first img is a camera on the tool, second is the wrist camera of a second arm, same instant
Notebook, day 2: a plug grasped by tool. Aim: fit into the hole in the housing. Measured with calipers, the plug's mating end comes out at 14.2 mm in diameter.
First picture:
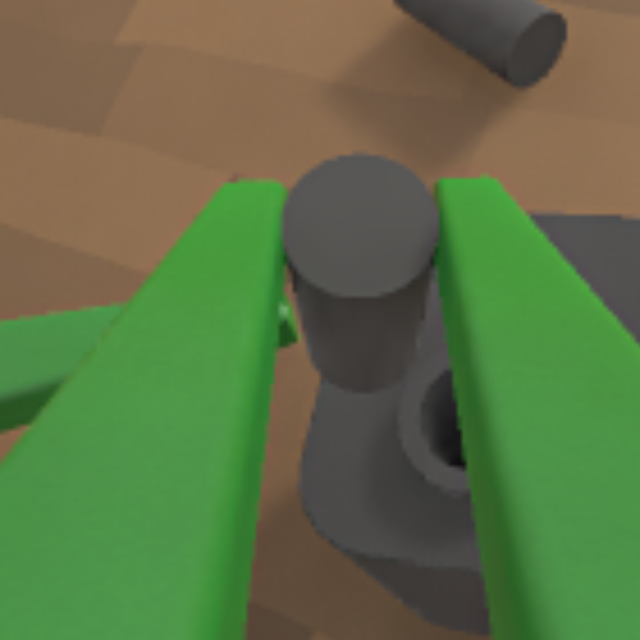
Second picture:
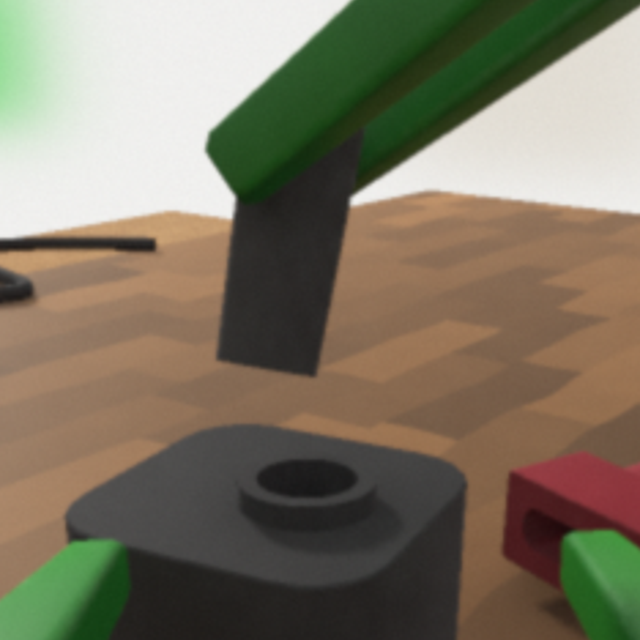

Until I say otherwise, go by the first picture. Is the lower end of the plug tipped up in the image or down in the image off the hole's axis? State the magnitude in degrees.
Up, 5°
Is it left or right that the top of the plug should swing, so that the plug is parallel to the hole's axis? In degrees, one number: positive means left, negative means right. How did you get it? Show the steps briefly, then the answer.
Lower end at [362, 338]
30 mm back along its center line: [360, 230]
If it were straight, that would be at [263, 212]
The difference has a component of 92.7 px right
At about 9.85 px/mm, that's 92.7 / 9.85 = 9.4 mm
Its top leans asin(9.4 / 30) = 18° that way, so its lower end points left
So: 18
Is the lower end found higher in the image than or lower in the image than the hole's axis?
Higher
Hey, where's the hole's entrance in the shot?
[475, 412]
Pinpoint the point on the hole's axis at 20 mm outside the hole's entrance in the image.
[430, 348]
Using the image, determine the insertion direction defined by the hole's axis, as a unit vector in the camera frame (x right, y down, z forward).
[0.32, 0.50, 0.80]
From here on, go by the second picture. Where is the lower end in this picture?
[266, 368]
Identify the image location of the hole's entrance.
[307, 477]
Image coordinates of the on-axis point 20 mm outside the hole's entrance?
[306, 341]
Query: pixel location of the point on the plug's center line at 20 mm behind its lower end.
[291, 211]
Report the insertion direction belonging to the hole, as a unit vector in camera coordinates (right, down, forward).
[-0.01, 0.90, 0.44]
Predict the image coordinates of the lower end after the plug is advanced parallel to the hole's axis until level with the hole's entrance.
[268, 498]
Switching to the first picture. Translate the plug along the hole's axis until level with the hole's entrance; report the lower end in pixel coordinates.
[409, 397]
